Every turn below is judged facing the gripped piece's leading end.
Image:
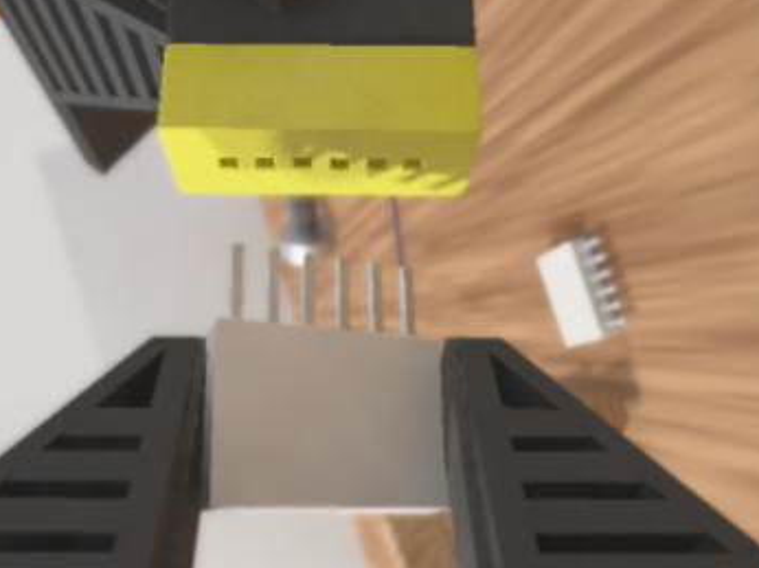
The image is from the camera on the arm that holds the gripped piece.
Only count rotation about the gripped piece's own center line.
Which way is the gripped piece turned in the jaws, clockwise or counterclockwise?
Counterclockwise
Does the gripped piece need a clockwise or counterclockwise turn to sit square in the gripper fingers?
Clockwise
